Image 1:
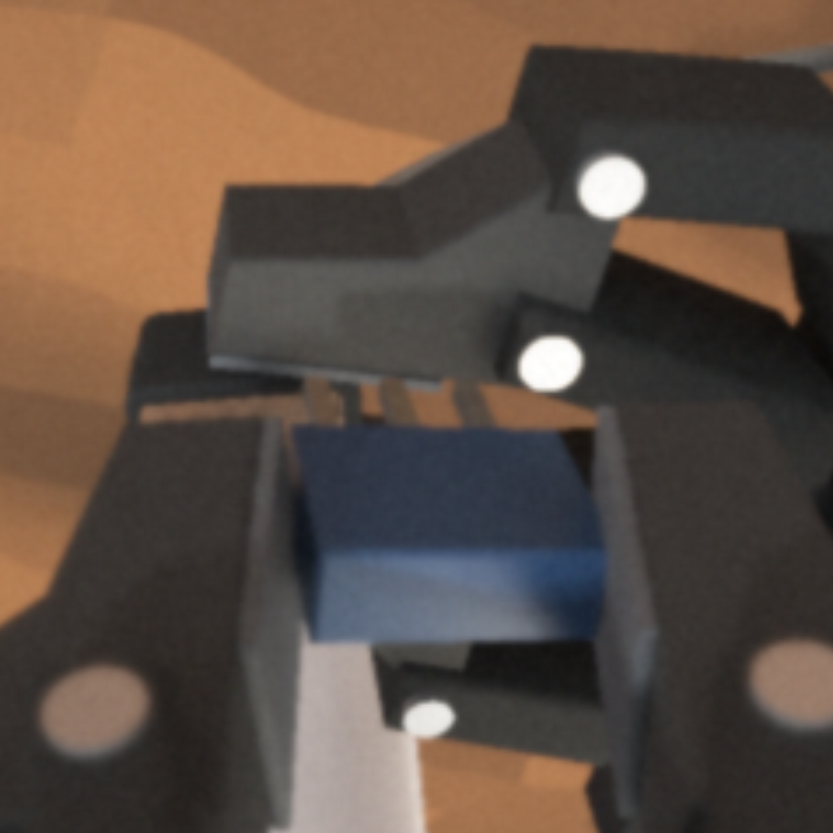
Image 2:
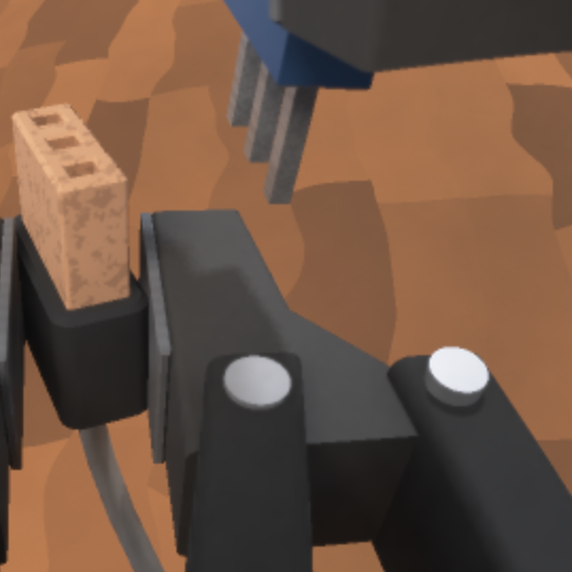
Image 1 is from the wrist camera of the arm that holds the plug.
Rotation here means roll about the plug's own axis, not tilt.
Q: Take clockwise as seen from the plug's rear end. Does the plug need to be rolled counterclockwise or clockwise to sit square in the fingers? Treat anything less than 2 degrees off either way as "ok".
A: Counterclockwise
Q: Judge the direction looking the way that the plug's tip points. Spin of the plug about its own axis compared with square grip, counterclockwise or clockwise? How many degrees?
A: Clockwise, 10 degrees
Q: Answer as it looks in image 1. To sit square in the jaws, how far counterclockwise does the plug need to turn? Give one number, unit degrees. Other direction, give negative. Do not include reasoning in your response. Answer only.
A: +10
